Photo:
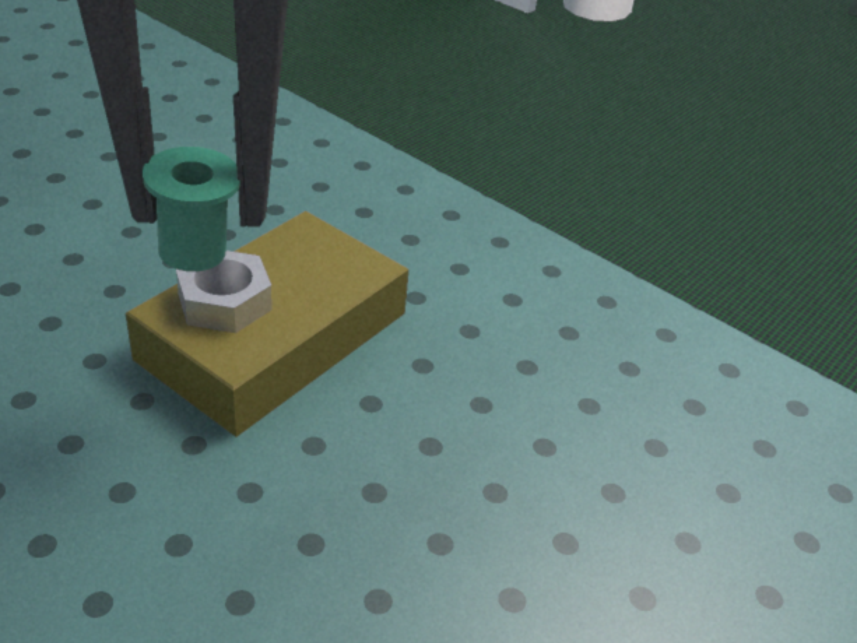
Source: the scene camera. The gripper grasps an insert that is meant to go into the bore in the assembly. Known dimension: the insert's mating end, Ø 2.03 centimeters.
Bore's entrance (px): (223, 277)
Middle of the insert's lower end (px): (192, 250)
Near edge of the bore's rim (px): (225, 295)
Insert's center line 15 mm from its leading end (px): (192, 211)
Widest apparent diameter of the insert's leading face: 68 px
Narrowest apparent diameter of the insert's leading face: 42 px
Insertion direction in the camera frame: [-0.08, 0.76, 0.64]
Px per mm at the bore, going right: 2.9
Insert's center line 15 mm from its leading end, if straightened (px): (188, 209)
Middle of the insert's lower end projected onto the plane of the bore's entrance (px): (200, 335)
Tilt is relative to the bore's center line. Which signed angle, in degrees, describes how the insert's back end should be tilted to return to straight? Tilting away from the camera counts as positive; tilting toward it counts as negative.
+2°
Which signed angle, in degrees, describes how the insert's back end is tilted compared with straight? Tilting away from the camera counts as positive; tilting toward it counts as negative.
-2°
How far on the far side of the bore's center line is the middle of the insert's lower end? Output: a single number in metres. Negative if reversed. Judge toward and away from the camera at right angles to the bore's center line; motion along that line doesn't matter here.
-0.0305
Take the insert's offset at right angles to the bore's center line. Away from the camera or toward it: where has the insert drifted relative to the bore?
Toward it
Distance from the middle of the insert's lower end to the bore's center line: 0.0319 m
